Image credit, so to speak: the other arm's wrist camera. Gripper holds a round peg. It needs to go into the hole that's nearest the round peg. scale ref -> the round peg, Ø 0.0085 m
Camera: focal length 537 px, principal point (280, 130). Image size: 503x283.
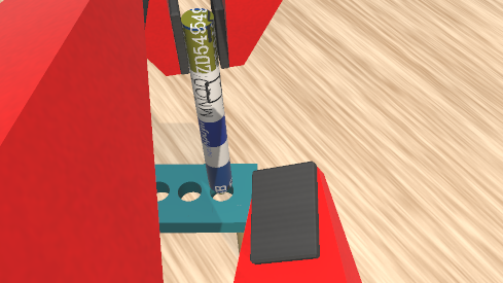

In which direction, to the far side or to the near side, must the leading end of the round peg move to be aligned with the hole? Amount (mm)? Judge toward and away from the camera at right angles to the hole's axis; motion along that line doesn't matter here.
0.6 mm to the far side

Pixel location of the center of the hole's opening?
(221, 191)

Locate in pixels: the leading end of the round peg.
(221, 190)

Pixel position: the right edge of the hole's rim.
(233, 189)

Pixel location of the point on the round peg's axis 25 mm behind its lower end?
(215, 147)

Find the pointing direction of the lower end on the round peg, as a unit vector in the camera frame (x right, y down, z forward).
[0.00, 0.66, 0.75]

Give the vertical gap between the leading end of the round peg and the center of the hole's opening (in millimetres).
1.2

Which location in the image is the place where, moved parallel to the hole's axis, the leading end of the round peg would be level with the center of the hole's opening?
(222, 192)

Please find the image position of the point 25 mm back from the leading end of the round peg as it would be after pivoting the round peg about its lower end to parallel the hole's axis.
(215, 147)

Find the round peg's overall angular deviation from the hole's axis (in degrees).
0.0
